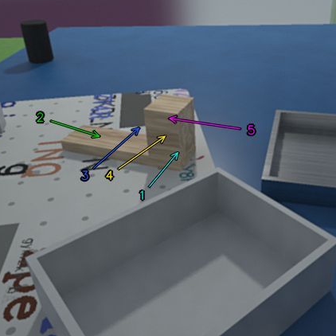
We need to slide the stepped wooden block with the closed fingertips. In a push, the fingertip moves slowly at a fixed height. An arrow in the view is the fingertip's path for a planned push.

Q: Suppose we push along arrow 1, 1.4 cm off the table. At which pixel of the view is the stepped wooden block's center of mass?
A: (148, 136)

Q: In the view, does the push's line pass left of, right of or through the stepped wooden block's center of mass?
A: Right of it

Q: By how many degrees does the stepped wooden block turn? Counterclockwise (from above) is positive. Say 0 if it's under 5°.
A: 11
